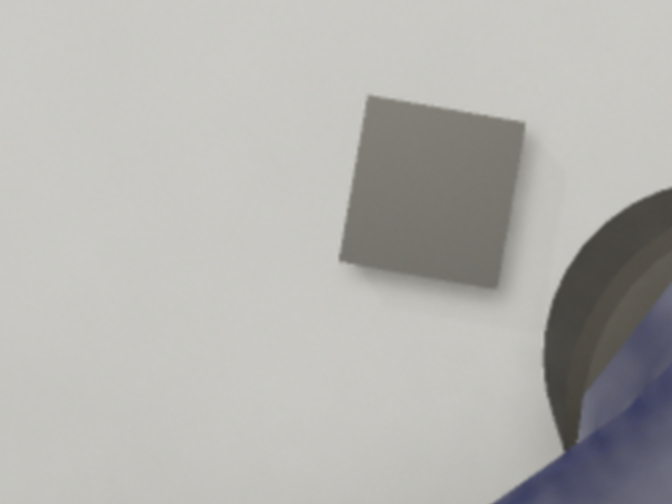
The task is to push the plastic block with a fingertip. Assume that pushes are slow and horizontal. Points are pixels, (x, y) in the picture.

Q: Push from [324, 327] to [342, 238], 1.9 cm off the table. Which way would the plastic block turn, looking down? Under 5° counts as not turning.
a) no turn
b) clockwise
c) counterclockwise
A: b
